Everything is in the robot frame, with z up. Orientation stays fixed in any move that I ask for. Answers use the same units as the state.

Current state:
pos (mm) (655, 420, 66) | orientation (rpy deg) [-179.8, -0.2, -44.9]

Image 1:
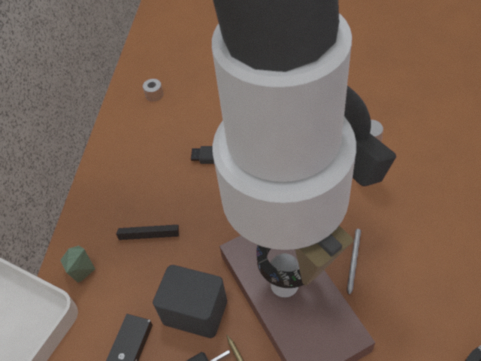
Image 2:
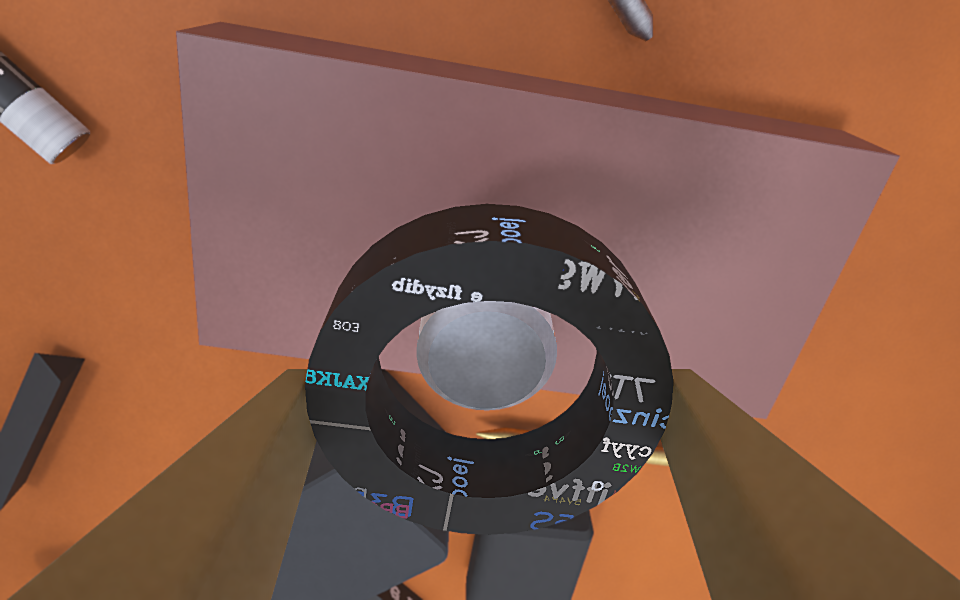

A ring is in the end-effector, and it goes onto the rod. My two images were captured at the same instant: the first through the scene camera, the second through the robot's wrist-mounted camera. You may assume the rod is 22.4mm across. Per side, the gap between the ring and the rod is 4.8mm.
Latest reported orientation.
[-179.8, -0.2, -44.9]
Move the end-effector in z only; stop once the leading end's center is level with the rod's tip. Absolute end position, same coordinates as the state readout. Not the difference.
(655, 420, 62)
